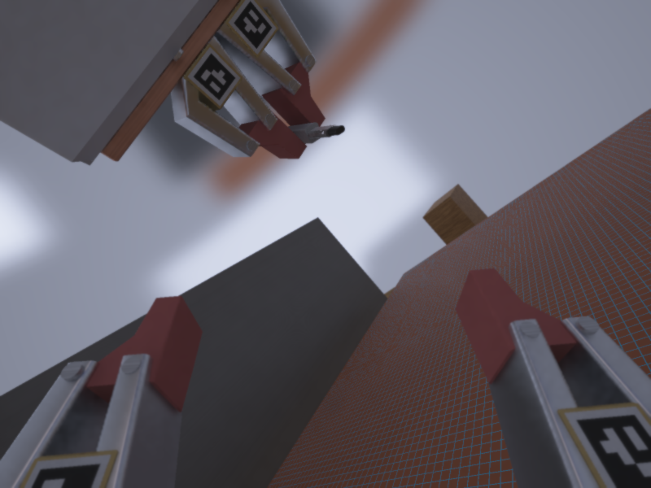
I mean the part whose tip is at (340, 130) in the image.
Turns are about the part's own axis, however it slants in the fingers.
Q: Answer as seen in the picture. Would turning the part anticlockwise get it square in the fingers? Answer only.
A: yes
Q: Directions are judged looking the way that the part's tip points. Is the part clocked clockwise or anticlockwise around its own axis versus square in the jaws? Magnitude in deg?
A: 23° anticlockwise
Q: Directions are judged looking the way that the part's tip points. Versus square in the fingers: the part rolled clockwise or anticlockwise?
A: anticlockwise
